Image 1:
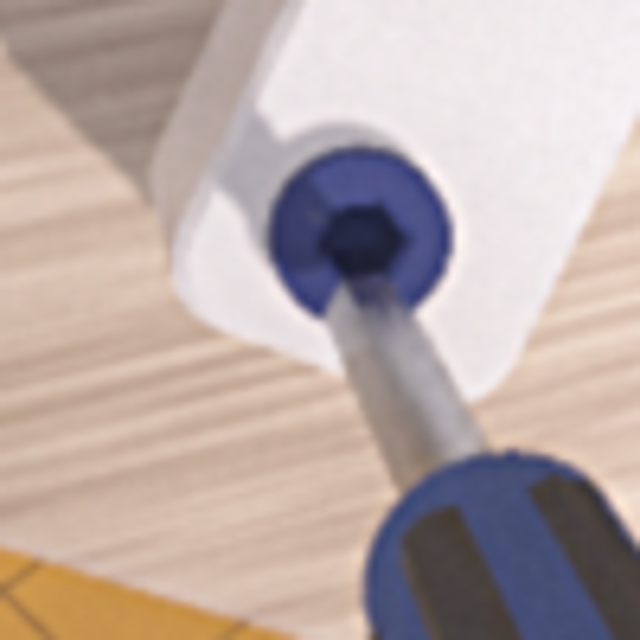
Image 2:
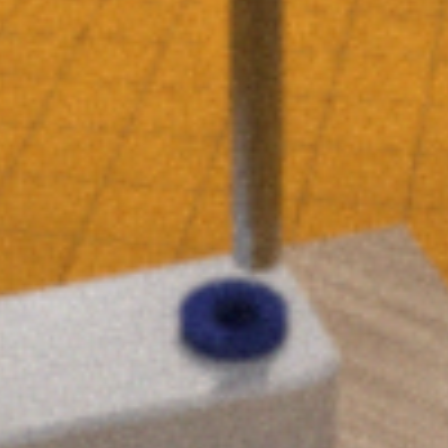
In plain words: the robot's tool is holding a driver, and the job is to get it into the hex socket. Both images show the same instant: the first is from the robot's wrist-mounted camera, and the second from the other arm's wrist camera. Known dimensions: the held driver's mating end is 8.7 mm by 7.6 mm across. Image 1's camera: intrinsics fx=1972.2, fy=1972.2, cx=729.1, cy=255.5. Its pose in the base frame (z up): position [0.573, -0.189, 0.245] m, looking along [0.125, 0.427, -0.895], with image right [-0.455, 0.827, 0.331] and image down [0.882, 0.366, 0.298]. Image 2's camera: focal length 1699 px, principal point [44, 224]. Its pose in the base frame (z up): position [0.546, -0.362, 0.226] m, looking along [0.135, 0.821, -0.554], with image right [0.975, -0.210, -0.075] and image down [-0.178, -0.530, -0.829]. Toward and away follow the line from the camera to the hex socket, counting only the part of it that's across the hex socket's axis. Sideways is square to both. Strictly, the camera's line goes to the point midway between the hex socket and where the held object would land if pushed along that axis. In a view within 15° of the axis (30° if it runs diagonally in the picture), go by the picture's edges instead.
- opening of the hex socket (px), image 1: [364, 243]
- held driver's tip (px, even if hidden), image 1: [366, 312]
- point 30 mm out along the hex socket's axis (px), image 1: [418, 339]
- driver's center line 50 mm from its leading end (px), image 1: [467, 514]
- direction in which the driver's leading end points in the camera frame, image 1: [-0.33, -0.30, 0.90]
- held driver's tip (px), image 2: [257, 262]
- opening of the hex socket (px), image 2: [233, 310]
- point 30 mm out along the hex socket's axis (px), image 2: [230, 164]
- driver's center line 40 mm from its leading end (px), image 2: [256, 58]
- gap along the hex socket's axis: 8.6 mm
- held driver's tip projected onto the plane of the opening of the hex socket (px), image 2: [257, 302]
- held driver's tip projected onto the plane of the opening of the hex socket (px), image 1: [352, 286]

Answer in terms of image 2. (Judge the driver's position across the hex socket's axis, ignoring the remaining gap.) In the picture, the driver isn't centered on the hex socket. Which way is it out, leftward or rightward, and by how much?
Rightward, 4.2 mm

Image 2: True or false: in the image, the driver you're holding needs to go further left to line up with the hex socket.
True

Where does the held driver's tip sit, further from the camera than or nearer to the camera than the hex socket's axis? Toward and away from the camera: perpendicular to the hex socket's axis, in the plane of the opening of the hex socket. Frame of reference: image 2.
further

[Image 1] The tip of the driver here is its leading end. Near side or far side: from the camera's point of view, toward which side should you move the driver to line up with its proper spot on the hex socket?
Near side

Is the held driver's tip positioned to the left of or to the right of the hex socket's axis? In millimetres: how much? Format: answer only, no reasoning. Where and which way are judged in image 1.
left, 3.1 mm

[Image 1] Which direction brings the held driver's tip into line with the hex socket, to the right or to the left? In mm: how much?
right, 3.1 mm
